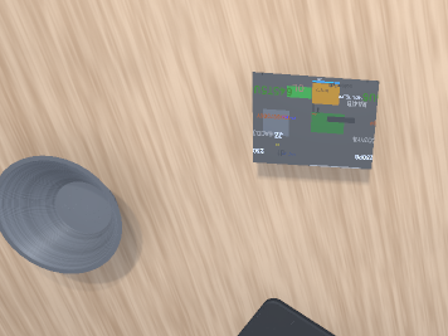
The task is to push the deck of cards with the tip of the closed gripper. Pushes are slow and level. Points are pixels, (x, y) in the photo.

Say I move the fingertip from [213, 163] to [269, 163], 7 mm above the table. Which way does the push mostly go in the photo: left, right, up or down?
right

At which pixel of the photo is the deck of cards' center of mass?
[315, 122]

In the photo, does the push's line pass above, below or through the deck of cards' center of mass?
Below it

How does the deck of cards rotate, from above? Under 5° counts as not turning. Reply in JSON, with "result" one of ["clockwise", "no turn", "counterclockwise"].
{"result": "counterclockwise"}
